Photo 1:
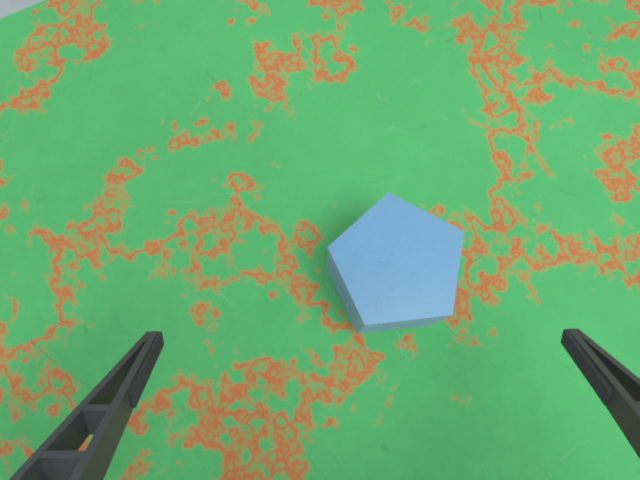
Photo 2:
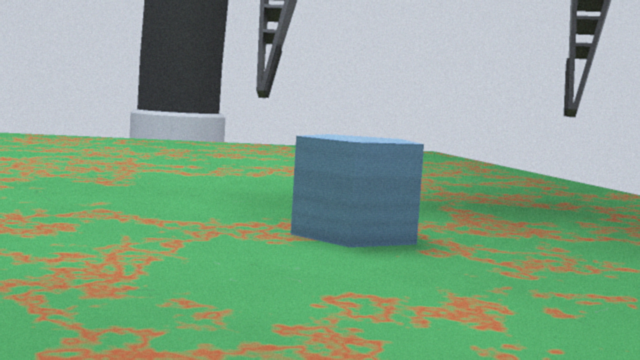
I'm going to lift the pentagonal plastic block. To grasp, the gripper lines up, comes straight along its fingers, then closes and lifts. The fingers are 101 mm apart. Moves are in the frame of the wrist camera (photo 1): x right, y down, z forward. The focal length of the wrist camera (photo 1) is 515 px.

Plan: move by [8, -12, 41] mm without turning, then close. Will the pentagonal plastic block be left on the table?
No

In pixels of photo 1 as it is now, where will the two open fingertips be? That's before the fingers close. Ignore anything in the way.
[225, 278] and [528, 276]
